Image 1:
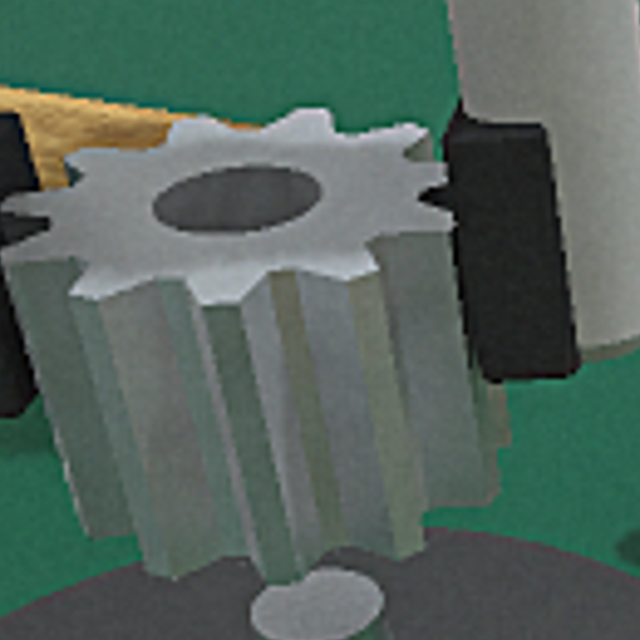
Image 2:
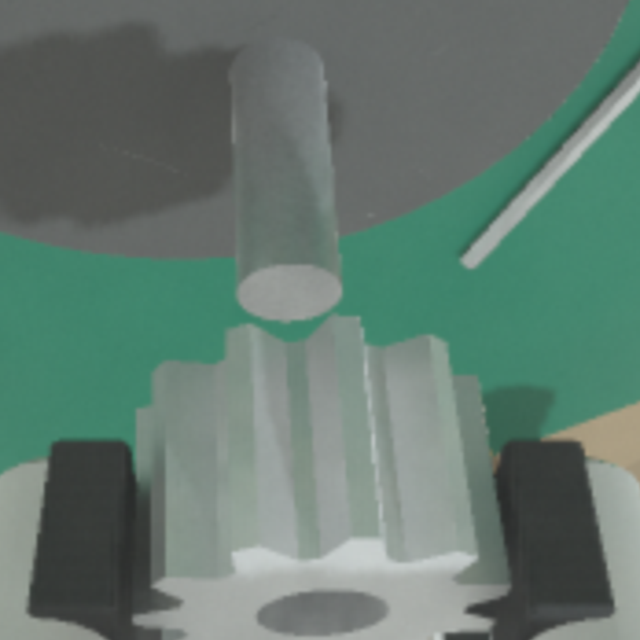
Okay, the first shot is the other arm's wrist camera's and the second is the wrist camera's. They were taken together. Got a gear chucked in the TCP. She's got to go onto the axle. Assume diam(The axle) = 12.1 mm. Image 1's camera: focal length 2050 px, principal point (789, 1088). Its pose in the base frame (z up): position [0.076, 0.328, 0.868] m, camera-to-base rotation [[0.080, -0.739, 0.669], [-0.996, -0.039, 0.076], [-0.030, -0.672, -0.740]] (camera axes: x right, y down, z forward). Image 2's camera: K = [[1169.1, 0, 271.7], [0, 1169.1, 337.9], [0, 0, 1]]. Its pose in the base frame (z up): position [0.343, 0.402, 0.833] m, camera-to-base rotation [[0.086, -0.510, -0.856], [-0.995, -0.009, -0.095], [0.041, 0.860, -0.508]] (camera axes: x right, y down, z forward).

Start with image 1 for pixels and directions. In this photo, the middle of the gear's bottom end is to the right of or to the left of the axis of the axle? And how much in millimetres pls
1.0 mm right
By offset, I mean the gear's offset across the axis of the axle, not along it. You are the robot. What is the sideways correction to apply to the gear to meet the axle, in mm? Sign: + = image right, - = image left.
-1.0 mm
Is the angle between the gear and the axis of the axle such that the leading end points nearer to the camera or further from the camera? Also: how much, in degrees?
2 deg nearer
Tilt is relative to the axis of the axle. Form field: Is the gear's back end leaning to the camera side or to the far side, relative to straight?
The back end leans 2° to the far side.
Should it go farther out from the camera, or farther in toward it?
Farther out from the camera, 1.4 mm.
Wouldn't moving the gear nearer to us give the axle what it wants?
No
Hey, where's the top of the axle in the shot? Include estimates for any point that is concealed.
(316, 606)
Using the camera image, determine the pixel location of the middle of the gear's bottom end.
(296, 469)
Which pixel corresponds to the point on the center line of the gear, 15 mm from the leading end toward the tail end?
(259, 299)
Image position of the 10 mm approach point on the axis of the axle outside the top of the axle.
(294, 510)
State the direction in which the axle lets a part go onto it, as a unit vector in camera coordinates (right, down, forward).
[0.03, 0.67, 0.74]
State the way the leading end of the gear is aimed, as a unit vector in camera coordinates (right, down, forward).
[0.03, 0.70, 0.71]
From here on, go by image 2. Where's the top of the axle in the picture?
(289, 293)
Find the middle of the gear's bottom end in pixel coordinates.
(308, 410)
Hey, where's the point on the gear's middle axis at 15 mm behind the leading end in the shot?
(317, 538)
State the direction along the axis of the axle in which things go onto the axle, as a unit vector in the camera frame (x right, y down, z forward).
[-0.04, -0.86, 0.51]
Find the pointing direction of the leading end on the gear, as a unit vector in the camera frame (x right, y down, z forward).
[-0.04, -0.84, 0.54]
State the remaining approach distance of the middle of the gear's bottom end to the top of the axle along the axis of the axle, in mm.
14.6 mm
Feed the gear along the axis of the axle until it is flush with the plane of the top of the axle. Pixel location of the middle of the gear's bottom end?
(301, 298)
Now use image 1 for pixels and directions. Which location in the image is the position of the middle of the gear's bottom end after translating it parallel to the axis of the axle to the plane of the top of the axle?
(329, 612)
